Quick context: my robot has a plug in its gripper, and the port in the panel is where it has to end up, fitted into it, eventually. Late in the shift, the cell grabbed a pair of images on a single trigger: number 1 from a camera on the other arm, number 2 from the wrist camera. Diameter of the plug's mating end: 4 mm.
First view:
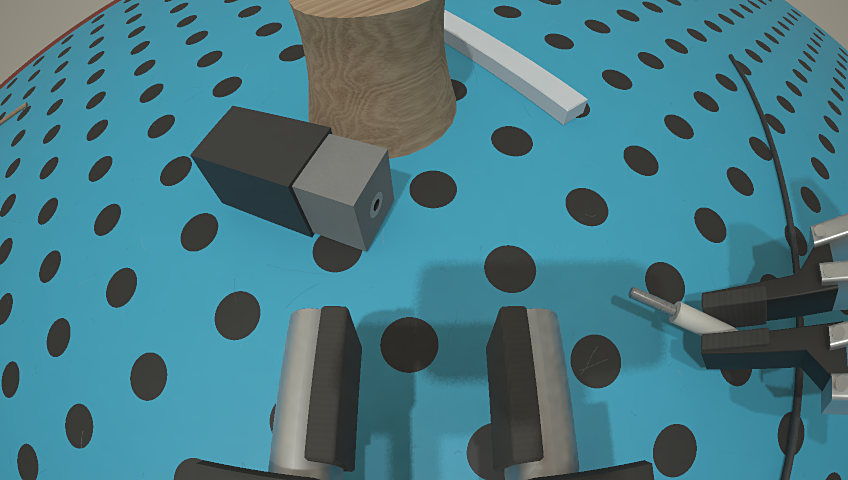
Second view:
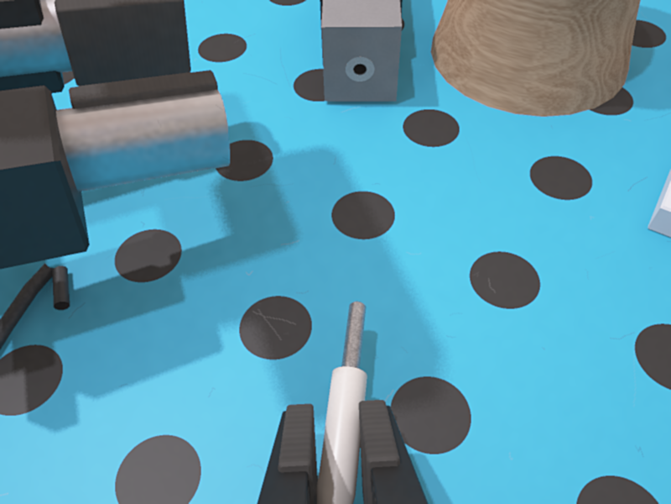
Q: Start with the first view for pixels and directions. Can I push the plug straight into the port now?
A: No. Tilt the plug's rear end 4.8° up in the image and 3.1° away from the camera, pivoting on its leading end. Shift the plug 0.06 cm up in the image. Then guide it straight in.
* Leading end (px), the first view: (630, 291)
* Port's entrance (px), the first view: (376, 204)
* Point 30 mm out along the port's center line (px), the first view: (459, 232)
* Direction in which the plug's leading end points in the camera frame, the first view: [-0.89, -0.39, 0.25]
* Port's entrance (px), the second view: (359, 69)
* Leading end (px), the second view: (357, 304)
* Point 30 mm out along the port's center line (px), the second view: (360, 131)
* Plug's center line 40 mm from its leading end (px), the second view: (337, 478)
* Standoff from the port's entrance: 9.00 cm
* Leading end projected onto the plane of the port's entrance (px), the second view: (357, 69)
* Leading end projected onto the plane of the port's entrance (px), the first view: (375, 206)

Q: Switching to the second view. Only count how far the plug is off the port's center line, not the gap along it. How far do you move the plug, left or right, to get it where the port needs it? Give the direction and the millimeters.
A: 0.7 mm right

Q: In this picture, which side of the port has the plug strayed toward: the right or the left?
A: It has strayed toward the left.
